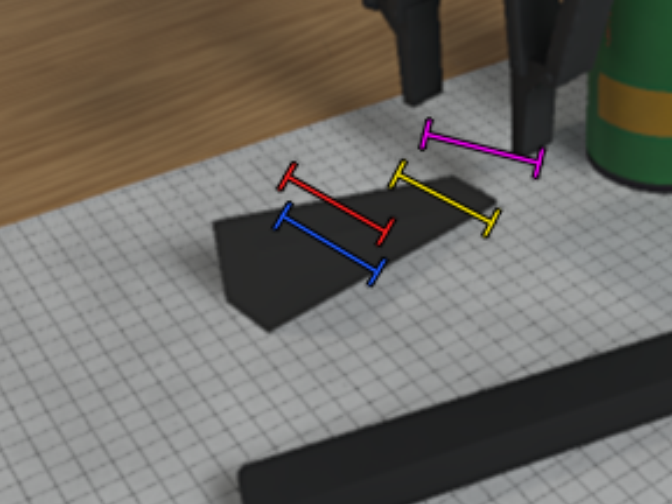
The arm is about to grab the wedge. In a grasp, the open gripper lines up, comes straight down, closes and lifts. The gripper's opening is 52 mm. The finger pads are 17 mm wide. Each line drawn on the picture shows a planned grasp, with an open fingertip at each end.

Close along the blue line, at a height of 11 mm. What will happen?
It's held firmly, and lifts cleanly.
